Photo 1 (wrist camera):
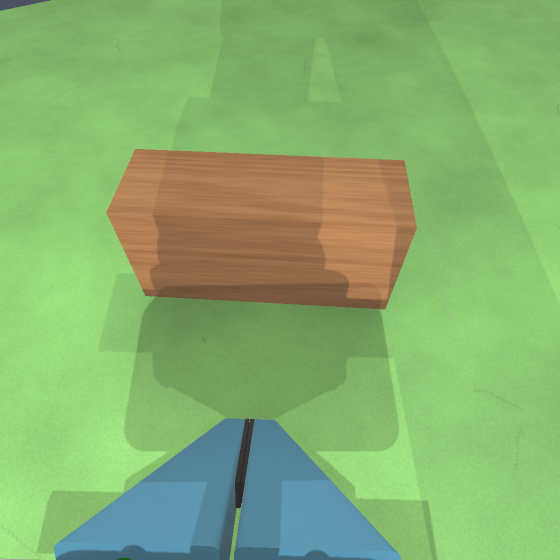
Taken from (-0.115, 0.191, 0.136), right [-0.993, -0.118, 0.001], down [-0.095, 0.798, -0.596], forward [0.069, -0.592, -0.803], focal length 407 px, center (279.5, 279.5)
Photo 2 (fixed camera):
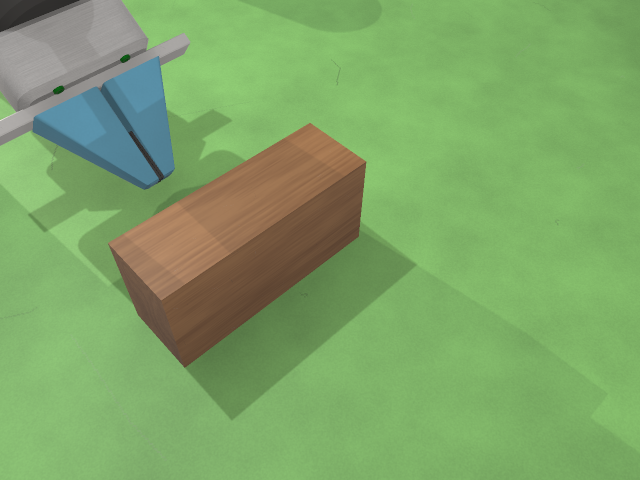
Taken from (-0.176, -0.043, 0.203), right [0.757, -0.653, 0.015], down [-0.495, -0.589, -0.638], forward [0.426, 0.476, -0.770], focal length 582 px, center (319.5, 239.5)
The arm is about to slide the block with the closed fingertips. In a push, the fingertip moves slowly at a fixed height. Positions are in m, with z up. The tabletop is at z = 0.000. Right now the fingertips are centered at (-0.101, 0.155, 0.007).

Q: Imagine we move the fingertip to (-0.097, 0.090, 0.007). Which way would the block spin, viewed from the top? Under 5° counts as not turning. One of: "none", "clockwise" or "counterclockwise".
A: none

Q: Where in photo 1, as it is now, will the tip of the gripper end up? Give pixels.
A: (264, 266)

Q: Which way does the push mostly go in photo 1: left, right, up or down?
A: up

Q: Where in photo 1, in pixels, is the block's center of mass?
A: (265, 232)

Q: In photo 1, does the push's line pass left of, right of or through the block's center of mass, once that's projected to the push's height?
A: Through it

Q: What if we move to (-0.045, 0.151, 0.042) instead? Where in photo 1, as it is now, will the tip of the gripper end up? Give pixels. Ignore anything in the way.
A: (25, 346)

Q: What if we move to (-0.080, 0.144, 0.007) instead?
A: (189, 389)
